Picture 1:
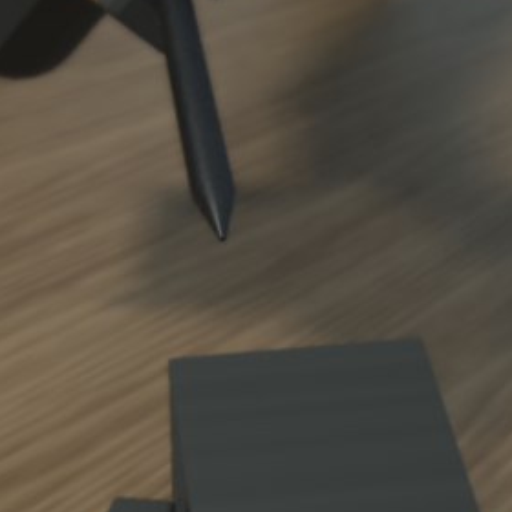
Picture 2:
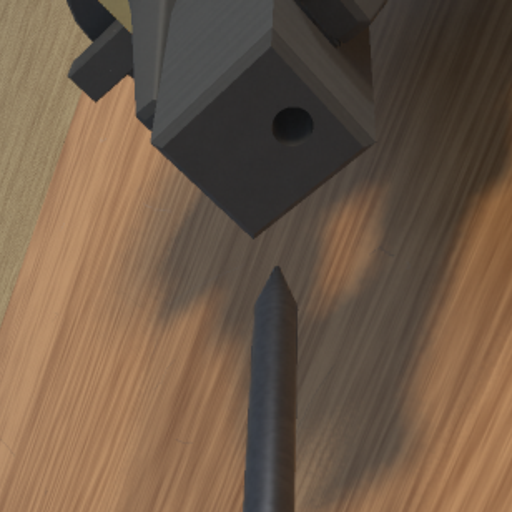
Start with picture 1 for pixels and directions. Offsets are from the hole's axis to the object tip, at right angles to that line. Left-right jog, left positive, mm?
2.7 mm
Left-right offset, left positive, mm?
-2.7 mm
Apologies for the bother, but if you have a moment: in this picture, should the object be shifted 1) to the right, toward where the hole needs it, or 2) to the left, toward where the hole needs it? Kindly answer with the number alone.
2
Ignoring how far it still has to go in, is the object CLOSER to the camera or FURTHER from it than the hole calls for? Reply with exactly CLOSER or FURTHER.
FURTHER
